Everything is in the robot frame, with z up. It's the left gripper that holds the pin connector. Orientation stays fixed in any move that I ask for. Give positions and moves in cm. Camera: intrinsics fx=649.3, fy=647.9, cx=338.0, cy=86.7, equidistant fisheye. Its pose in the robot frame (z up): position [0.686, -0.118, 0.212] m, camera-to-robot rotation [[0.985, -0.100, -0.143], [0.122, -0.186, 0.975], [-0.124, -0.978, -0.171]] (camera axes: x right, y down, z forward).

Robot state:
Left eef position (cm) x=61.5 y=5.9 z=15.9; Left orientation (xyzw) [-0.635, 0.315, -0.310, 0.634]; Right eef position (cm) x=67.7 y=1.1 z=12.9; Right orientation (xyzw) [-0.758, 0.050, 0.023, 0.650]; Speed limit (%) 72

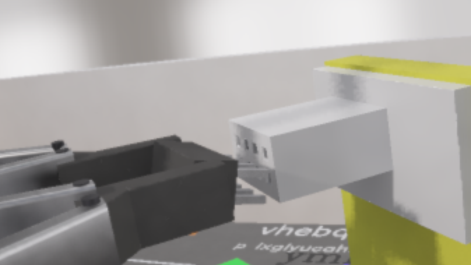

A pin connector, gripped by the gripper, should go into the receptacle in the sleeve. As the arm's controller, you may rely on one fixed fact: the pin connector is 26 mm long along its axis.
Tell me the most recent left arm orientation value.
[-0.635, 0.315, -0.310, 0.634]
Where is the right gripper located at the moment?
x=67.7 y=1.1 z=12.9
